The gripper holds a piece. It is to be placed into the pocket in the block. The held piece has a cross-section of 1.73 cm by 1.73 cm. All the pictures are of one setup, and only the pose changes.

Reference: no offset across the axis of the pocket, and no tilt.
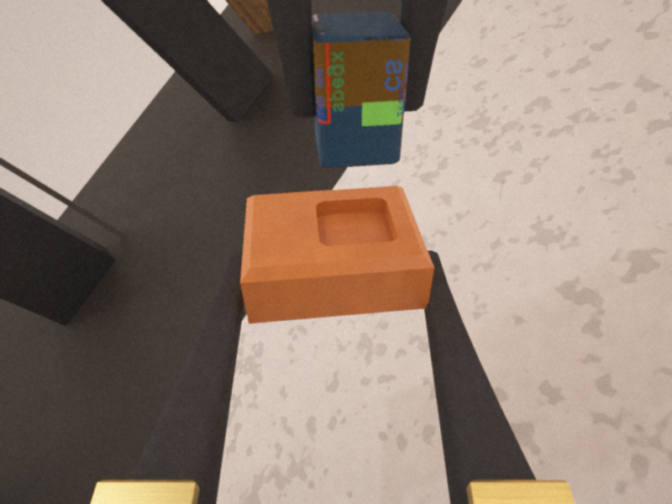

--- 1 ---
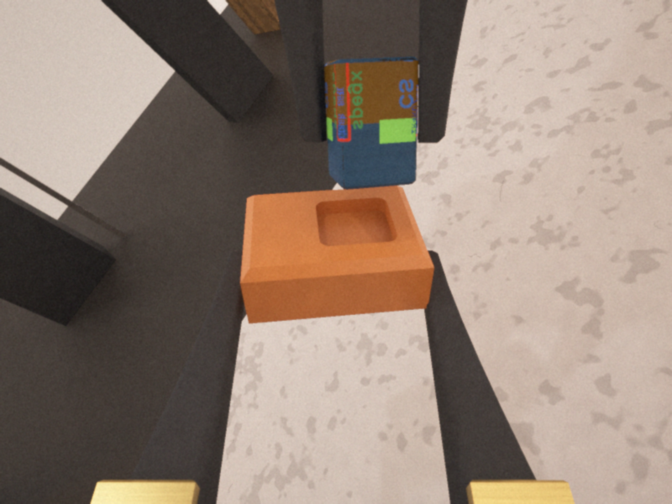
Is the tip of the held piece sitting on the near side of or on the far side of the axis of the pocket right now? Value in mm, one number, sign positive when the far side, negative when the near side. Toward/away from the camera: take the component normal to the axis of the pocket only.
-0.5
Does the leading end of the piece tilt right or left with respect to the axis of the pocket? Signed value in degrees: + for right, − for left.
2.6
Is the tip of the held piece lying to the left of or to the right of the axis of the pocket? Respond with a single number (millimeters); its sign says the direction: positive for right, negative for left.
3.6
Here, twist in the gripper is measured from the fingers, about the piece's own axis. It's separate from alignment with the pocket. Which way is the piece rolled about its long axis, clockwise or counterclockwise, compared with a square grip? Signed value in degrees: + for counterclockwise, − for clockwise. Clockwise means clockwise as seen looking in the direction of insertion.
31.7

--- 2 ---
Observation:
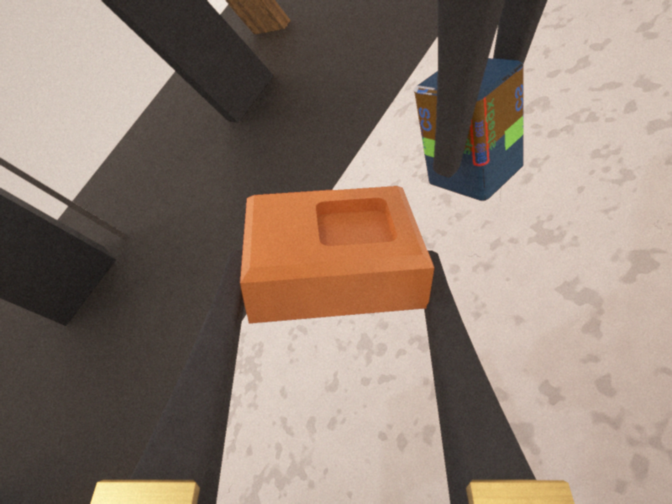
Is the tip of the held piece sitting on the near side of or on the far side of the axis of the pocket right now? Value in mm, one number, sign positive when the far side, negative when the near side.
11.2
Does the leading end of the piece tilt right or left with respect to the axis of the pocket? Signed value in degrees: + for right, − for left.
13.7
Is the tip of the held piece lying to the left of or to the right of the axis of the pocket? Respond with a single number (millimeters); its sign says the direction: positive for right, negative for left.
28.4
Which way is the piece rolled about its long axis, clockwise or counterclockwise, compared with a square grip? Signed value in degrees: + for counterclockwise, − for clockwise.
-11.2

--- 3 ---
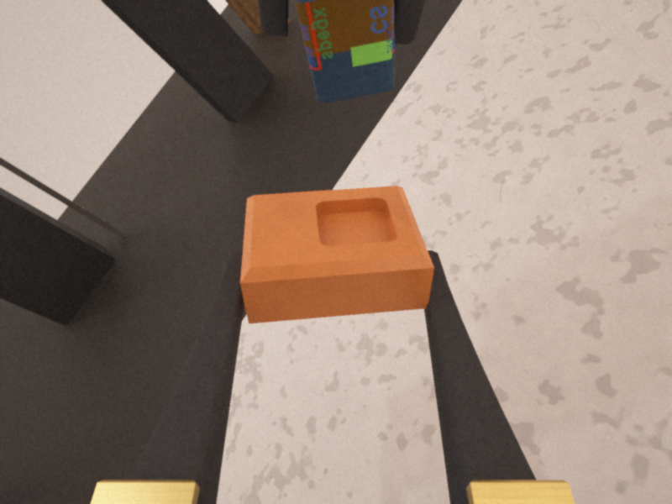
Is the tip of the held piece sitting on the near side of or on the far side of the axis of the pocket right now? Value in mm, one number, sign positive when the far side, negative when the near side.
12.1
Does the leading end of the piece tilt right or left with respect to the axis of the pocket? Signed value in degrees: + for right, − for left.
5.5
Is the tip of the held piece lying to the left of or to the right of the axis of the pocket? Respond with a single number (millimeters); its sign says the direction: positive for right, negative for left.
-1.2
